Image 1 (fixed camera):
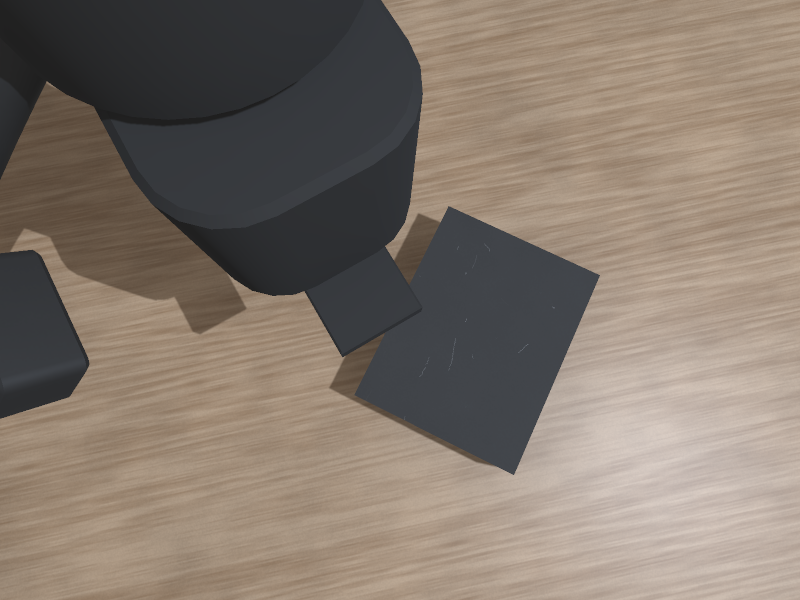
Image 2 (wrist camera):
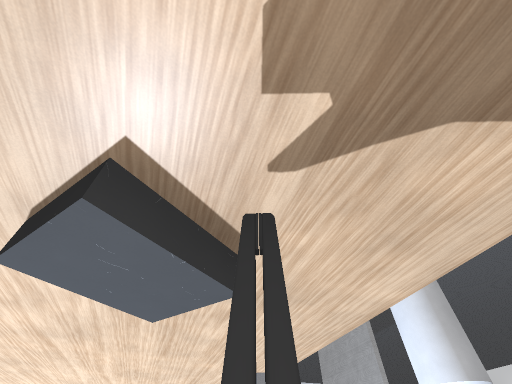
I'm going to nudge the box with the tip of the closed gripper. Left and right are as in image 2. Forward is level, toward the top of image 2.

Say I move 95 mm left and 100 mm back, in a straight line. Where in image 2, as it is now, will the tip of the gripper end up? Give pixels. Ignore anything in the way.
(115, 315)

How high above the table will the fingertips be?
20 mm

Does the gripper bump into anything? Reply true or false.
true

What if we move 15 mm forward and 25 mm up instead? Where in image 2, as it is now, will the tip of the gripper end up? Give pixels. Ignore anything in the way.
(259, 249)

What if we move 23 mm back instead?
(258, 248)

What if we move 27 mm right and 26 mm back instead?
(315, 252)
